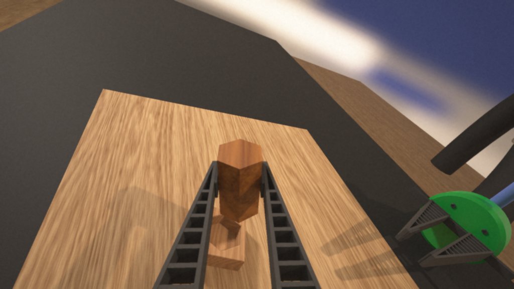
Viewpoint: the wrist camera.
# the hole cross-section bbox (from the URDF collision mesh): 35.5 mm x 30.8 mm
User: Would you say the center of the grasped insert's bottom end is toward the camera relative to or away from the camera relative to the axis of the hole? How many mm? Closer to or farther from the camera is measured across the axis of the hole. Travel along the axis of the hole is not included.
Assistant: toward, 1.4 mm
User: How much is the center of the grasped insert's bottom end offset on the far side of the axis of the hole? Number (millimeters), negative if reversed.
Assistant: -1.4
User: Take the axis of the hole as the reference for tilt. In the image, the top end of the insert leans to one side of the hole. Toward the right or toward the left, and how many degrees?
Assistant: Toward the left, 18°
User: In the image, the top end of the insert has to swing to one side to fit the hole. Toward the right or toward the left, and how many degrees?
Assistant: Toward the right, 18°
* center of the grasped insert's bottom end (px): (239, 205)
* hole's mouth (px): (223, 231)
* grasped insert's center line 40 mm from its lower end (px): (239, 164)
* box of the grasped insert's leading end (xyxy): [220, 190, 257, 221]
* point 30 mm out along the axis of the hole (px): (235, 209)
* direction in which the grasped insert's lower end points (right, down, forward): [-0.05, 0.82, 0.57]
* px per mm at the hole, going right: 1.2
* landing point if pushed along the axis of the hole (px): (223, 232)
